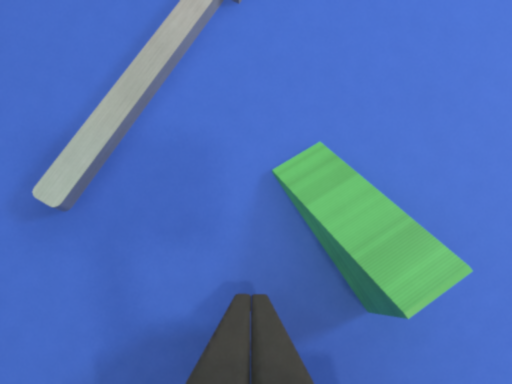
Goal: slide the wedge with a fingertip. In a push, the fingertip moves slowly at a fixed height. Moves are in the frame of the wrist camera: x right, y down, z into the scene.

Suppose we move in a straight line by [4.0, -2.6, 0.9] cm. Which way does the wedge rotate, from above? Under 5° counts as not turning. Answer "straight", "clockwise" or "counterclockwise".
clockwise

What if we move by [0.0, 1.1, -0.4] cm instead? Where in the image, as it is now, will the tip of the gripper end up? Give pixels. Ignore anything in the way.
[250, 335]

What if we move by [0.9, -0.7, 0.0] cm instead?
[275, 285]
